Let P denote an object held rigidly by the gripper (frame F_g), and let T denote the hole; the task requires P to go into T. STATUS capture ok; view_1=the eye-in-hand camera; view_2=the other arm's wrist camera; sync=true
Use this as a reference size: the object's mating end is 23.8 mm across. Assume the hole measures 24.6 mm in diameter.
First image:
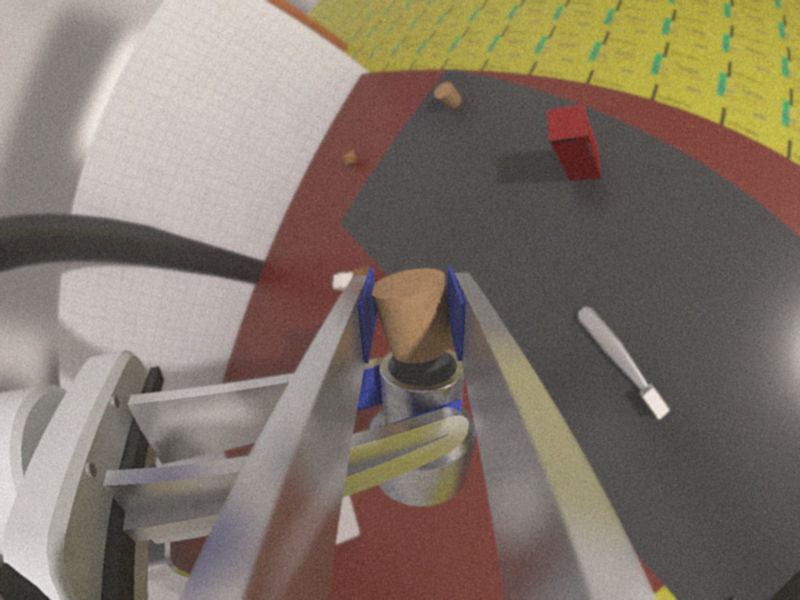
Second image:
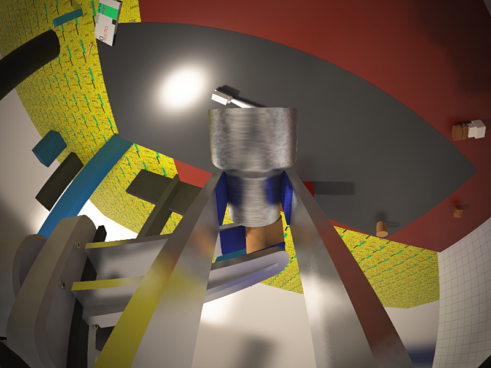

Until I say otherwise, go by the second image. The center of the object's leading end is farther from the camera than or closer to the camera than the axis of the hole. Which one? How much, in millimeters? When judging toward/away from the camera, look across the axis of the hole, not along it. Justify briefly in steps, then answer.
The second image: leading end at (263, 217), hole at (254, 213)
The first image: leading end at (421, 345), hole at (422, 364)
Let g be the gap along the axis, d the offset away from the second image's camera, and s the offset to the right in the second image
s ≈ 5.4 mm
In the second image it looks 2.4 mm out along the axis: 0.87 g - 0.49 d + 0.01 s = 2.4
In the first image it looks -0.3 mm across the axis (right is positive): 0.86 d - 0.51 s = -0.3
Solving: g = 4.3 mm, d = 2.9 mm
=> Farther, 2.9 mm

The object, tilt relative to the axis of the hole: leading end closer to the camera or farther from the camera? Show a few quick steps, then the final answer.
Leading end at (263, 217)
20 mm back along its center line: (265, 246)
If it were straight, that would be at (262, 243)
The difference has a component of 3.0 px closer to the camera
At about 0.95 px/mm, that's 3.0 / 0.95 = 3.2 mm
Its tail end leans asin(3.2 / 20) = 9° that way, so its leading end points farther from the camera
=> Farther
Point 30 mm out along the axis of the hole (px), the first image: (421, 285)
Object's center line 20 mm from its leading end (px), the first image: (410, 295)
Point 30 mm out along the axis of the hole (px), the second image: (254, 252)
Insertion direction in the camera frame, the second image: [-0.02, -0.93, -0.36]
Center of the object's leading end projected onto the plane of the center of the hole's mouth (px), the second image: (263, 211)
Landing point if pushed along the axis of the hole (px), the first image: (421, 355)
